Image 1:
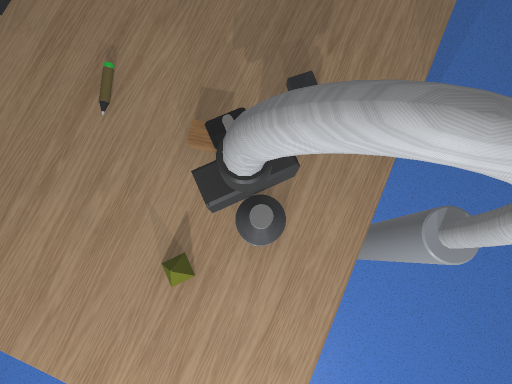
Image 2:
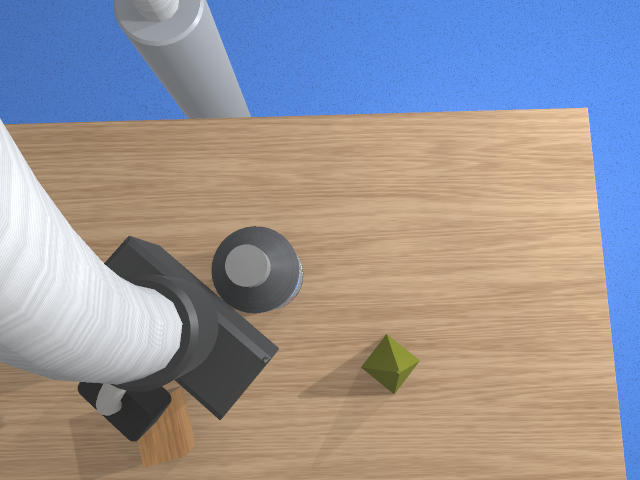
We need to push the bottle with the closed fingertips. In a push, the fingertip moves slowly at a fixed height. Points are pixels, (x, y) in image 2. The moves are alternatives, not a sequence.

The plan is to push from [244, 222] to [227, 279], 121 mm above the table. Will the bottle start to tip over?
Yes

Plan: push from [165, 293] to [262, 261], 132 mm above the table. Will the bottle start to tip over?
Yes
